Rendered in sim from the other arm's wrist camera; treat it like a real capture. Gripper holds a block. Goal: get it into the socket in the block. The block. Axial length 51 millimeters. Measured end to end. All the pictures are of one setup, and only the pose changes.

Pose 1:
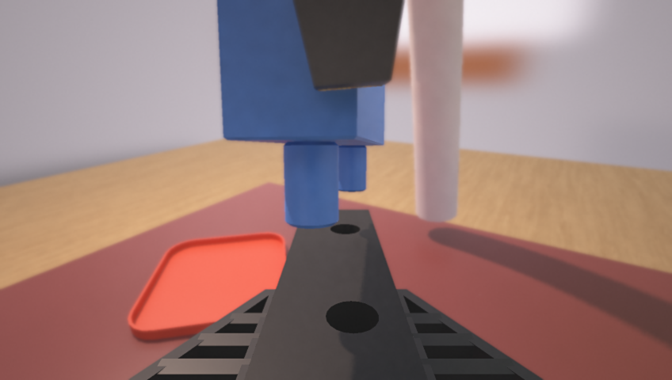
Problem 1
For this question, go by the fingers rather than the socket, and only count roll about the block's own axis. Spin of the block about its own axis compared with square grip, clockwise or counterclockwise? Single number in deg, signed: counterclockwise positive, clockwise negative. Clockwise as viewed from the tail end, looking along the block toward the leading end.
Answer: -11
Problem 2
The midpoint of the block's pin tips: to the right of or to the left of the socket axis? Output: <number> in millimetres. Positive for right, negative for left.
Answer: -2.5
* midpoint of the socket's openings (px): [347, 260]
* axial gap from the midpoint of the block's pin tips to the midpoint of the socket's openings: 14.3 mm

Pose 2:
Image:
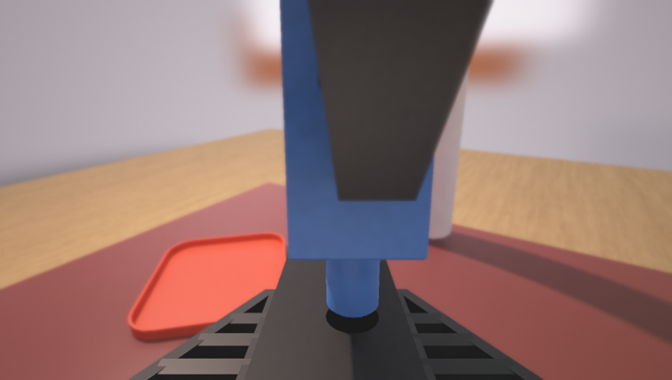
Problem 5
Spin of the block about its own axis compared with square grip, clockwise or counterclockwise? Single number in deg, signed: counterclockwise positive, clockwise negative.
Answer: 0
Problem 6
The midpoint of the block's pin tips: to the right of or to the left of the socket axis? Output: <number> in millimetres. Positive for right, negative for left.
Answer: 0.0
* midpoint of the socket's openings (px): [347, 260]
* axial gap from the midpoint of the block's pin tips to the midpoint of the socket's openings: 2.3 mm
